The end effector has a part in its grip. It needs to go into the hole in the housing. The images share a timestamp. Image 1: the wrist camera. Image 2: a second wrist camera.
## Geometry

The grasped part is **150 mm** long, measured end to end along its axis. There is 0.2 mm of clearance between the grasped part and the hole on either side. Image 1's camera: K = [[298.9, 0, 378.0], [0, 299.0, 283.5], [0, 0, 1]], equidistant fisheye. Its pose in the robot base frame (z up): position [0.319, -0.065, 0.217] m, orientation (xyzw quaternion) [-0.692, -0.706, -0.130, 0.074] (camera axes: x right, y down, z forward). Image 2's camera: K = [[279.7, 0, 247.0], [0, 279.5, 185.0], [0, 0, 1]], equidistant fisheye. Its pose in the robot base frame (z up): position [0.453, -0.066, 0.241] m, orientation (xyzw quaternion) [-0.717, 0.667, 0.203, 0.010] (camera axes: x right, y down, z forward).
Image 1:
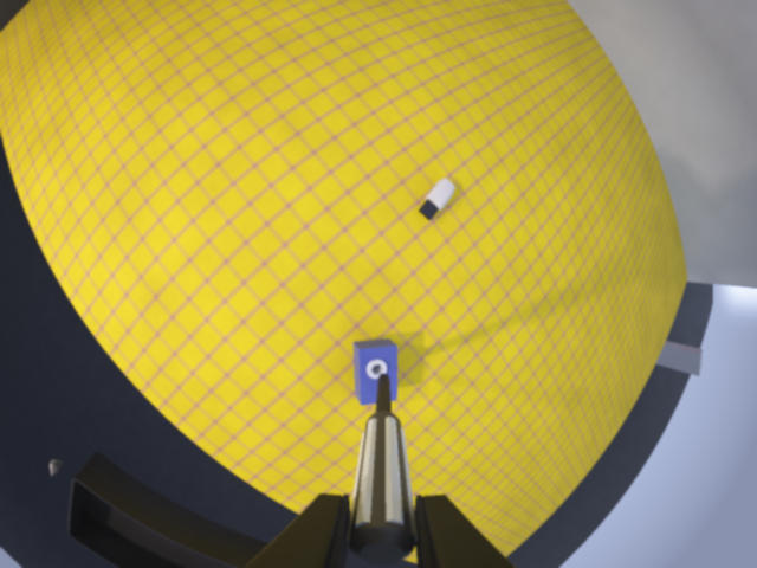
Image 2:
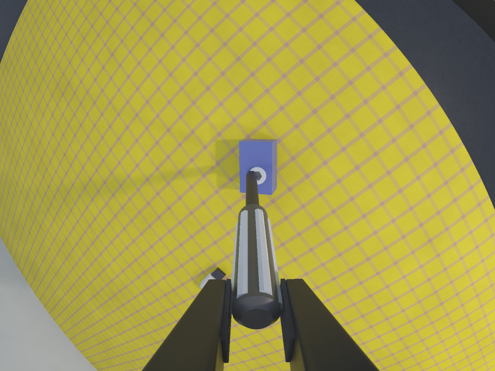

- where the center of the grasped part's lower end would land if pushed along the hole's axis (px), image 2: [254, 172]
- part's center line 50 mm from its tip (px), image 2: [252, 199]
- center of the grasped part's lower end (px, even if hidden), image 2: [251, 174]
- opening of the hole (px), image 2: [256, 175]
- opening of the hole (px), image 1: [377, 369]
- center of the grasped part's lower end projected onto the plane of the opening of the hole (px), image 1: [379, 373]
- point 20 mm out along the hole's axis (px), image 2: [249, 181]
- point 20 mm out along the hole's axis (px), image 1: [385, 380]

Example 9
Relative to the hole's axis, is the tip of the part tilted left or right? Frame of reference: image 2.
left

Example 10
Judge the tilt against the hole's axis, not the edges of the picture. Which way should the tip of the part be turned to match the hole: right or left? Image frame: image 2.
Right
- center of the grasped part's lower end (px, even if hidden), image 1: [383, 377]

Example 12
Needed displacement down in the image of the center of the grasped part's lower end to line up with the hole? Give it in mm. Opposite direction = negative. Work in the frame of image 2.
3.0
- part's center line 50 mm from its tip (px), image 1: [383, 406]

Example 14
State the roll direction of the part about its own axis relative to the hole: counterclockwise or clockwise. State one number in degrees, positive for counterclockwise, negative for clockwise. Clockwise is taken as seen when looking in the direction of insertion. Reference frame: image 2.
-2

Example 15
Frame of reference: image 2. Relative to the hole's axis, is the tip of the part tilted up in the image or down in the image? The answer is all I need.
up

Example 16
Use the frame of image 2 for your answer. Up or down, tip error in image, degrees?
Up 5°
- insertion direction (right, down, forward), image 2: [0.30, -0.26, 0.92]

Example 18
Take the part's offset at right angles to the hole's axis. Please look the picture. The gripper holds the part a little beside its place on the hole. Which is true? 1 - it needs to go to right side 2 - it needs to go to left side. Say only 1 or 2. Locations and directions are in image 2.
1

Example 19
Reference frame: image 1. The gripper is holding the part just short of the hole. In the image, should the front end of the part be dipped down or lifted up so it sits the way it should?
up

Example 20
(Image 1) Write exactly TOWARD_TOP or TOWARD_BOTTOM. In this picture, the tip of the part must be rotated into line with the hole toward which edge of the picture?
TOWARD_TOP
